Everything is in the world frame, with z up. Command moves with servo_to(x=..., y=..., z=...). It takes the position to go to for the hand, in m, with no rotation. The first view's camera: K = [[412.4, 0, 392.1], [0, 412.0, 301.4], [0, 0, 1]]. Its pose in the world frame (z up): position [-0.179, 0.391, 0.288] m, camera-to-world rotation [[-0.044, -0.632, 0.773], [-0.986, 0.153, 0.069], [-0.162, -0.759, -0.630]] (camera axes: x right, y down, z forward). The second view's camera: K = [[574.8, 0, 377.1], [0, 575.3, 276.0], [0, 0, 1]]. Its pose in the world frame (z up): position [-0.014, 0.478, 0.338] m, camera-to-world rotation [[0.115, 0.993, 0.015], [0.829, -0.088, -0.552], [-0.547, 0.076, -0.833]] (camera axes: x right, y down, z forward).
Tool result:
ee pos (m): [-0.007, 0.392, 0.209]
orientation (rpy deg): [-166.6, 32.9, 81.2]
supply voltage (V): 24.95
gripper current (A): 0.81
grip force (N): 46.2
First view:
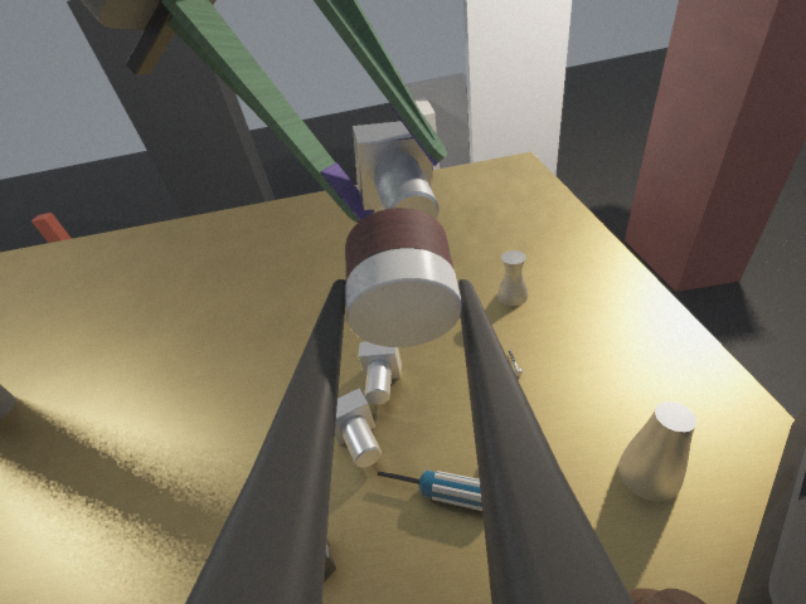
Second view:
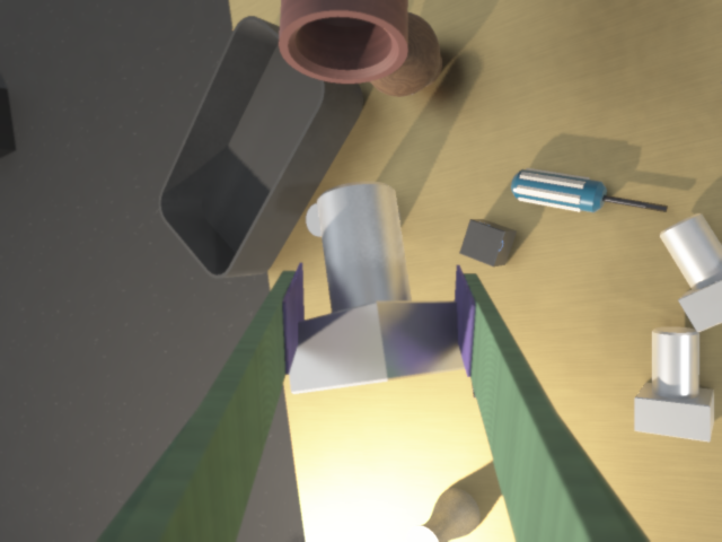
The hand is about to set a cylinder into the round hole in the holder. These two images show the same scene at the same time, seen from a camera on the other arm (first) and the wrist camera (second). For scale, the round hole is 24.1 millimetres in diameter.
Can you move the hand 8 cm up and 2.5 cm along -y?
servo_to(x=-0.007, y=0.367, z=0.289)
